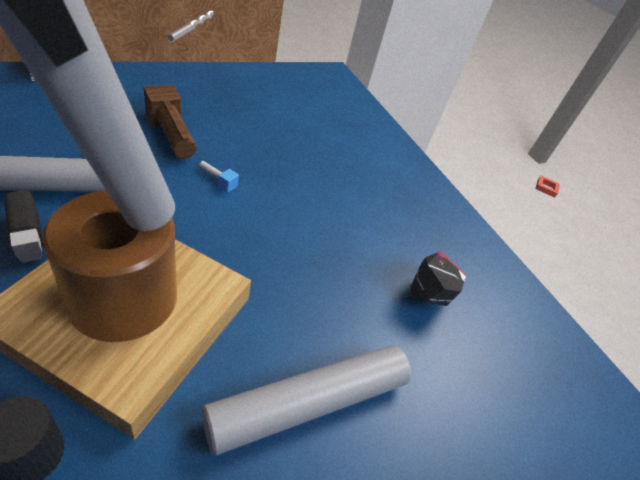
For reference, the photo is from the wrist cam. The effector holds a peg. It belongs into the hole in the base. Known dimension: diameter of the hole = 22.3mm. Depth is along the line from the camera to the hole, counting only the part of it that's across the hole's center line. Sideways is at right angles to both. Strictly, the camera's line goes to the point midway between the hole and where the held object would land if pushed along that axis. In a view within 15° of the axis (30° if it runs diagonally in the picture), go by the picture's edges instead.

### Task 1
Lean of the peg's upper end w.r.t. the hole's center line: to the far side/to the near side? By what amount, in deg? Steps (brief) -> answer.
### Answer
If it were straight, the peg would be seen about 47° from end-on
It's seen about 40° from end-on
Its upper end leans 47 - 40 = 7° to the near side, so its tip points to the far side
Answer: 7° to the near side

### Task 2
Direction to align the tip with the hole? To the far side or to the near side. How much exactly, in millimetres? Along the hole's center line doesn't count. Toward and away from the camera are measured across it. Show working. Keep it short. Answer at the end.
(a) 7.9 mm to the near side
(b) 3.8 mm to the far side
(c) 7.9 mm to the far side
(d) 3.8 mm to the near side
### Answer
Tip at [150, 211], hole at [109, 229]
Gap along the axis ≈ 4.3 mm
Pushed straight in, it lands at [151, 218]
Its miss has a component of 6.1 px to the far side
Scale that way ≈ 1.61 px/mm
Offset = 6.1 / 1.61 = 3.8 mm
Answer: d

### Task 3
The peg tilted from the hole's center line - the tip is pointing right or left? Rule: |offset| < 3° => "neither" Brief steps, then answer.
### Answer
Tip at [150, 211]
50 mm back along its center line: [104, 127]
If it were straight, that would be at [141, 110]
The difference has a component of 39.2 px left
At about 3.07 px/mm, that's 39.2 / 3.07 = 12.8 mm
Its upper end leans asin(12.8 / 50) = 15° that way, so its tip points right
Answer: Right
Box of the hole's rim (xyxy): [80, 211, 137, 248]
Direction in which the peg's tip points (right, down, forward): [0.00, 0.53, 0.85]
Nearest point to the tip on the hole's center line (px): [108, 221]
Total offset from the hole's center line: 17.7 mm
